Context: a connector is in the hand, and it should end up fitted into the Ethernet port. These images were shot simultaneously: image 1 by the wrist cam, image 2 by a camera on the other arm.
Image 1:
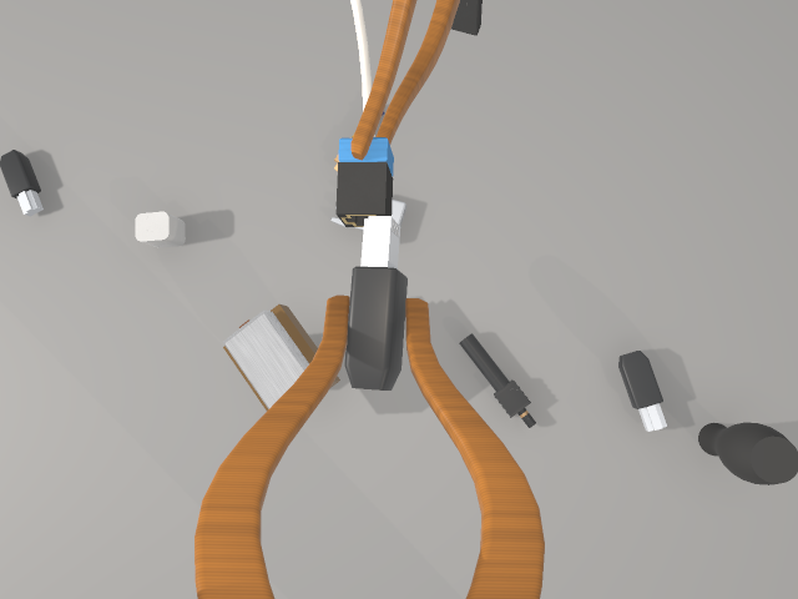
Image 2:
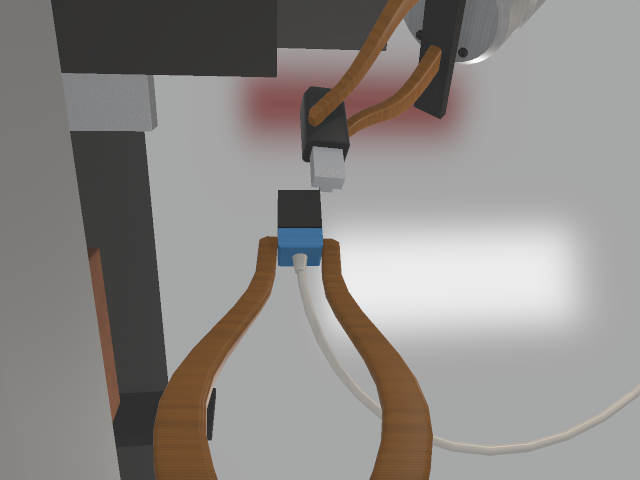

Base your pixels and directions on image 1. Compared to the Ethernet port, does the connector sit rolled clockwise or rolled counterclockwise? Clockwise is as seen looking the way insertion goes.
counterclockwise
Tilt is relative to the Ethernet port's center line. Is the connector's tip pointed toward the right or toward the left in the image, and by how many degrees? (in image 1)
Toward the right, 2.2°
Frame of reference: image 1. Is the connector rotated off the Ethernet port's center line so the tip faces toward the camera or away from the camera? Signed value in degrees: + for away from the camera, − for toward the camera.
-0.7
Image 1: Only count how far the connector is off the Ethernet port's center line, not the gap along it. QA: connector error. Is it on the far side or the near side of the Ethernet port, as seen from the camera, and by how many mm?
Near side, 12.1 mm
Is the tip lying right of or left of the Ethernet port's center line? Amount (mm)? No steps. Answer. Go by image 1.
right, 6.1 mm
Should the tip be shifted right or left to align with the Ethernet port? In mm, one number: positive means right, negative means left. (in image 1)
-6.1
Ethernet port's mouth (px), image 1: (364, 220)
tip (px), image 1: (385, 220)
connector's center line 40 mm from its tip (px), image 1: (374, 359)
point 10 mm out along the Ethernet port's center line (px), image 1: (363, 252)
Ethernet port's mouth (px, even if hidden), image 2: (298, 202)
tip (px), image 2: (328, 183)
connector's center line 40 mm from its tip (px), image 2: (322, 109)
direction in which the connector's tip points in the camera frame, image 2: [0.06, 0.83, -0.56]
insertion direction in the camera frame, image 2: [0.05, 0.85, -0.53]
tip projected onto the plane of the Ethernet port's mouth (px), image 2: (329, 189)
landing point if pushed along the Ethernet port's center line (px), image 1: (385, 211)
